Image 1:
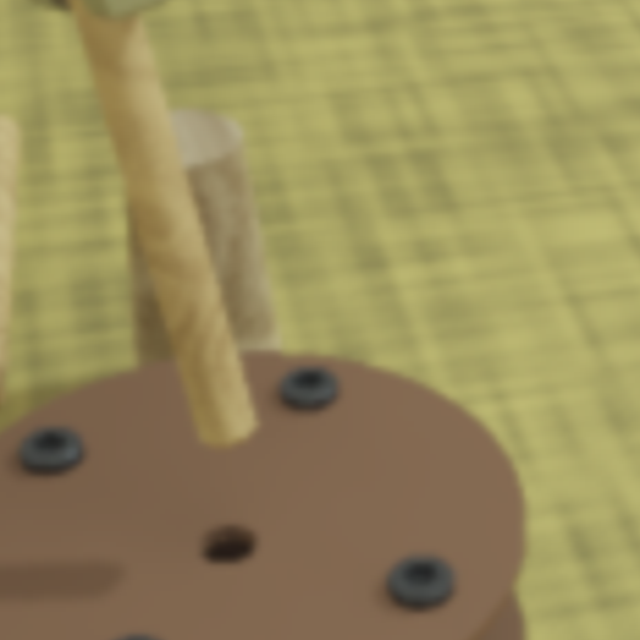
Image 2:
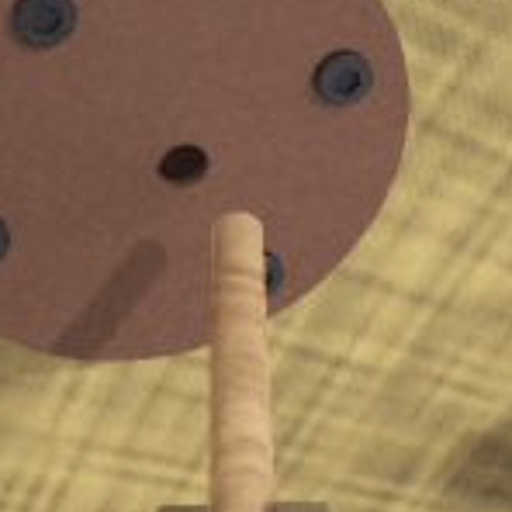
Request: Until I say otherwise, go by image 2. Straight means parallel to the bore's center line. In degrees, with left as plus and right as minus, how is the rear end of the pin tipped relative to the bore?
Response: +14°
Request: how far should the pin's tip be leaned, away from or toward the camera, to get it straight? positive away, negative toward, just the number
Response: -5°
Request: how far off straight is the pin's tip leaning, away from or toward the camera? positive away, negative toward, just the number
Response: +5°
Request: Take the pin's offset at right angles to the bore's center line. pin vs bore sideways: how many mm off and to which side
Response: 2.1 mm, right
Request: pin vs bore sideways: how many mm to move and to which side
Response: 2.1 mm, left
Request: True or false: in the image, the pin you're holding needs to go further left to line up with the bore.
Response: True
